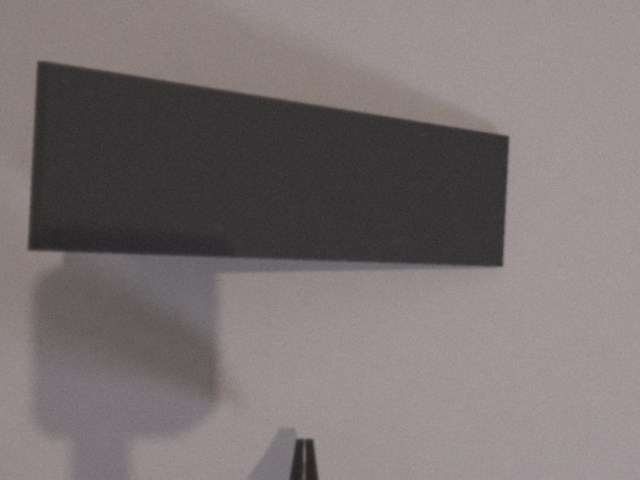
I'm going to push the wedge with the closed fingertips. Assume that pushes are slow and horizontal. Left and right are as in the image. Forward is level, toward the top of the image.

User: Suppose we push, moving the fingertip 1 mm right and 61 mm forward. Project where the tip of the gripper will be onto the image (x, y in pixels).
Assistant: (306, 209)

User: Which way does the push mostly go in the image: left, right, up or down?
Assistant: up

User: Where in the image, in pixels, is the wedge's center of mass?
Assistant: (249, 183)

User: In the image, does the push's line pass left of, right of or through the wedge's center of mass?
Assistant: Right of it

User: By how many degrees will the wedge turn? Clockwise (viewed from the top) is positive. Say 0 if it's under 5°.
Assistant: -18
